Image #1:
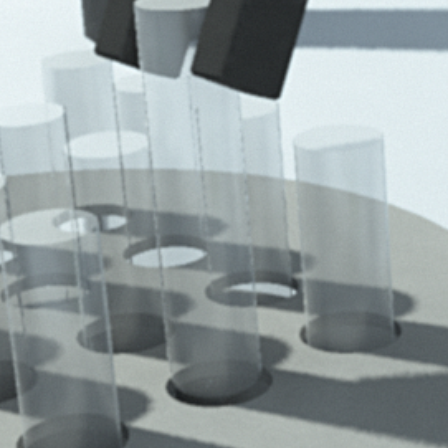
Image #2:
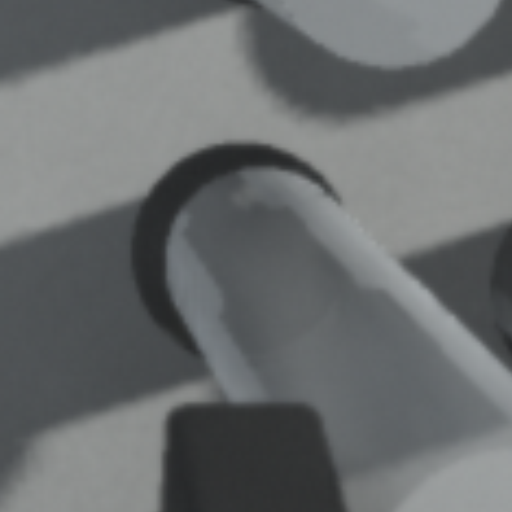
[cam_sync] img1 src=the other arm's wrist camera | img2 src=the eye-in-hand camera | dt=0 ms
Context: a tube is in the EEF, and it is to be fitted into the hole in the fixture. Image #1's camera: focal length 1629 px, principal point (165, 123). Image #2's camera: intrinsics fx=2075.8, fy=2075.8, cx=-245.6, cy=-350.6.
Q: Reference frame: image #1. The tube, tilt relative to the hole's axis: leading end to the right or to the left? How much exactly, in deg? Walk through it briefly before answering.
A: Leading end at (216, 378)
50 mm back along its center line: (185, 21)
If it were straight, that would be at (185, 21)
The difference has a component of 0.0 px to the right
At about 7.84 px/mm, that's 0.0 / 7.84 = 0.0 mm
Its back end leans asin(0.0 / 50) = 0° that way
Answer: 0°

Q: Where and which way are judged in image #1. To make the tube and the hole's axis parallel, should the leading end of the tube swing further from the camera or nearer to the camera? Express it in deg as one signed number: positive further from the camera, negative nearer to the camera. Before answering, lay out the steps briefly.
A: If it were straight, the tube would be seen about 65° from end-on
It's seen about 65° from end-on
Its back end leans 65 - 65 = 0°
Answer: 0
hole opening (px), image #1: (219, 382)
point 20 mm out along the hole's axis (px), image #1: (207, 245)
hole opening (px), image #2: (243, 254)
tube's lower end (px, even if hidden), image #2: (259, 260)
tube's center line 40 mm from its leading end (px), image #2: (432, 485)
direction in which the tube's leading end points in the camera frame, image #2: [0.04, 0.03, 1.00]
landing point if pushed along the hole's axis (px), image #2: (258, 259)
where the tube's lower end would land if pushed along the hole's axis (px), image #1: (216, 379)
